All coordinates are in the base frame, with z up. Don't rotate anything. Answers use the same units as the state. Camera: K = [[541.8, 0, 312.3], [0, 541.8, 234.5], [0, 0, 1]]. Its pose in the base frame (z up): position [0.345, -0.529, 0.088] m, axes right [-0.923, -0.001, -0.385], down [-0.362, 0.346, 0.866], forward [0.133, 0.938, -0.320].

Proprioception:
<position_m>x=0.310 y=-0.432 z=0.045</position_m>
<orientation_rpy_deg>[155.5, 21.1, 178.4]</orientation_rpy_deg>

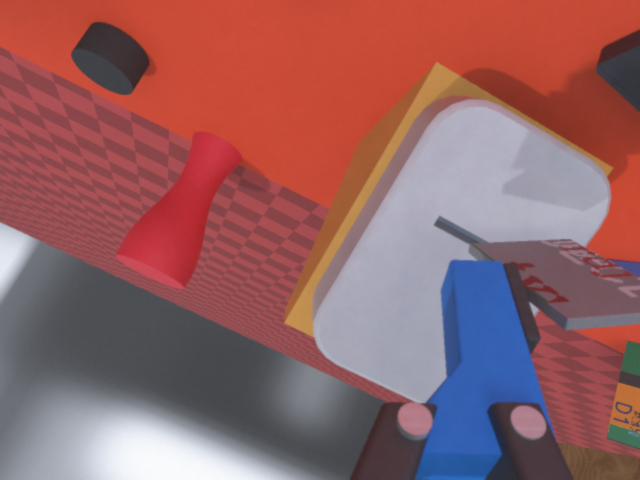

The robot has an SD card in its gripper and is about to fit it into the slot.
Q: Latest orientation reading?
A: [155.5, 21.1, 178.4]
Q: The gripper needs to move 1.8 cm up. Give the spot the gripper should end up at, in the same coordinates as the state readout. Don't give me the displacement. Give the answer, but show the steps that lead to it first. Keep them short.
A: Now at x=0.310 y=-0.432 z=0.045
Move by x=0.000 y=0.000 z=0.018
x: 0.310 + 0.000 = 0.310
y: -0.432 + 0.000 = -0.432
z: 0.045 + 0.018 = 0.063
So: x=0.310 y=-0.432 z=0.063
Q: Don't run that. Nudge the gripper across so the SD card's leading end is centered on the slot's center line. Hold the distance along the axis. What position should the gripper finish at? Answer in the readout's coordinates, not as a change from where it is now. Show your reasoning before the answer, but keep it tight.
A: Now at x=0.310 y=-0.432 z=0.045
Move by x=0.003 y=0.002 z=0.004
x: 0.310 + 0.003 = 0.313
y: -0.432 + 0.002 = -0.430
z: 0.045 + 0.004 = 0.049
So: x=0.313 y=-0.430 z=0.049
